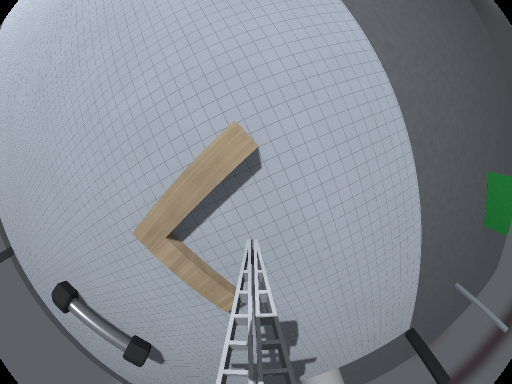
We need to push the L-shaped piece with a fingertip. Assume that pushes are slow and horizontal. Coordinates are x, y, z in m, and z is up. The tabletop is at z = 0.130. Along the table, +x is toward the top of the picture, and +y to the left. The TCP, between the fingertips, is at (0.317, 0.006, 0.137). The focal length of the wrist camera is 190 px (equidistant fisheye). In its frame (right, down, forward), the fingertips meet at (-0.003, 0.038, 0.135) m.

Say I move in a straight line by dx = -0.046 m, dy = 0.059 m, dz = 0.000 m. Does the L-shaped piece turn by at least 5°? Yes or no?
Yes

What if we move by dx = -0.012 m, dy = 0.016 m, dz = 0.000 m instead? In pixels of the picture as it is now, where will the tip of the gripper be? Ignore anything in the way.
(231, 257)
